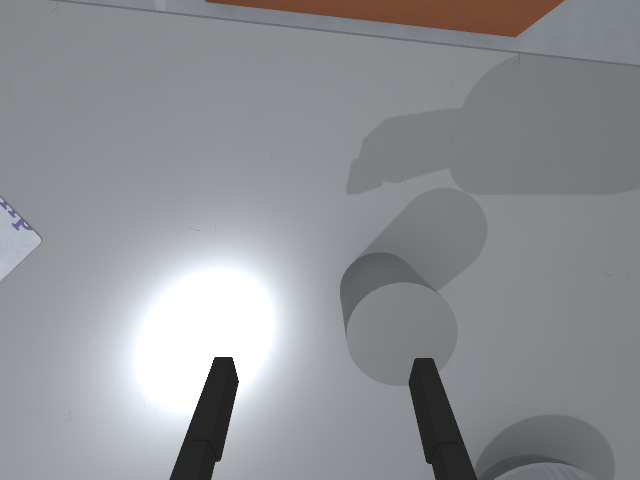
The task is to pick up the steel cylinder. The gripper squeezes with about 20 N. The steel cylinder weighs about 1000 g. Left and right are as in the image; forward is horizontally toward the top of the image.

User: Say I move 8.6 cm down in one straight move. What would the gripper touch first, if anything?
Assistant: The steel cylinder

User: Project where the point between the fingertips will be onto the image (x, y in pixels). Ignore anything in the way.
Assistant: (323, 288)

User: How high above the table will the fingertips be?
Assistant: 1.5 cm

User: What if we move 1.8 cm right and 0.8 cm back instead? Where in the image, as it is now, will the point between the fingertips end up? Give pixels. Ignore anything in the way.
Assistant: (376, 391)

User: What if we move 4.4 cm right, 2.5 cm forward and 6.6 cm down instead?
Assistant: (406, 256)

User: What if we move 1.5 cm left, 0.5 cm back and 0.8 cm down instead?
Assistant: (283, 370)

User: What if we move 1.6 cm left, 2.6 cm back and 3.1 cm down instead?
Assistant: (288, 382)

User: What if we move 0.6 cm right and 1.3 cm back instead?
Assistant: (340, 404)

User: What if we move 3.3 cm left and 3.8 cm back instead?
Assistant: (232, 463)

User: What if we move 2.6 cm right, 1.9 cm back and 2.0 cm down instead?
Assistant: (386, 385)
